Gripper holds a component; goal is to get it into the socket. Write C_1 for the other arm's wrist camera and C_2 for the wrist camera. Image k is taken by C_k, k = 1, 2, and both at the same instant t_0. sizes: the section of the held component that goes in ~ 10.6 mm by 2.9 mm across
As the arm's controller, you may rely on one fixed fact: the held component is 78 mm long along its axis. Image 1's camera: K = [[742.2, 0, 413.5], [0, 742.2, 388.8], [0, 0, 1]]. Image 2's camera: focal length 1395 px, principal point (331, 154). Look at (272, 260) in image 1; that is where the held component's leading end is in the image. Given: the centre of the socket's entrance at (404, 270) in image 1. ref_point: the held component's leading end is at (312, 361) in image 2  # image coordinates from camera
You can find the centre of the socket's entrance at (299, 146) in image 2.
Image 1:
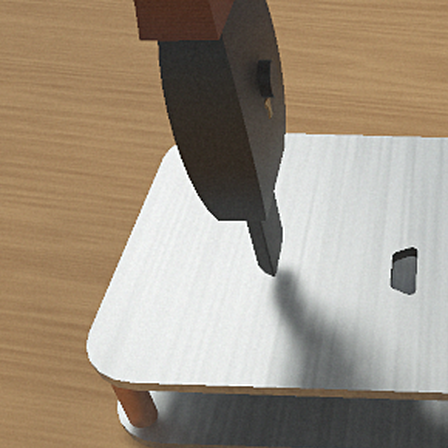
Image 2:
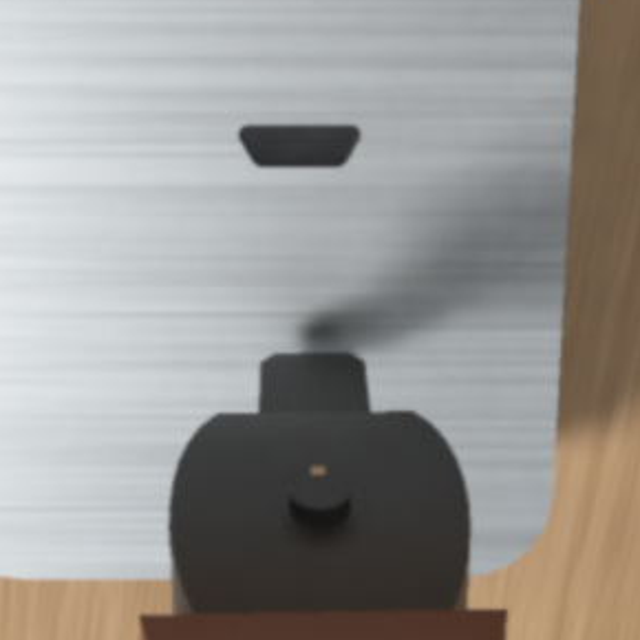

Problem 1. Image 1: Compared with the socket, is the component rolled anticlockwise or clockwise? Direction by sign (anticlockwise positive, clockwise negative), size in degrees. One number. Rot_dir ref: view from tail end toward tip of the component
-0.3
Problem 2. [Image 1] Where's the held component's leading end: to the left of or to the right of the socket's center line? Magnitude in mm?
Left, 22.3 mm
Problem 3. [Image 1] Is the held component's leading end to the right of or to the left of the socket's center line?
Left
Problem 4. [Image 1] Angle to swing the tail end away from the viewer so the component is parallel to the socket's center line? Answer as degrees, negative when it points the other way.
1.4
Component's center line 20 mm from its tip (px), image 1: (247, 161)
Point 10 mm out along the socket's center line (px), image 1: (403, 224)
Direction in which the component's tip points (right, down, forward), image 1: [0.03, 0.60, 0.80]
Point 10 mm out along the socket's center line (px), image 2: (297, 178)
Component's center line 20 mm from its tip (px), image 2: (316, 469)
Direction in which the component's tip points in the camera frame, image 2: [-0.03, -0.34, 0.94]
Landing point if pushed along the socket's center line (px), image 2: (312, 351)
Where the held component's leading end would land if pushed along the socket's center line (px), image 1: (274, 270)
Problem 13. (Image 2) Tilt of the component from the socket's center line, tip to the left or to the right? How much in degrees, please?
Left, 1.9°
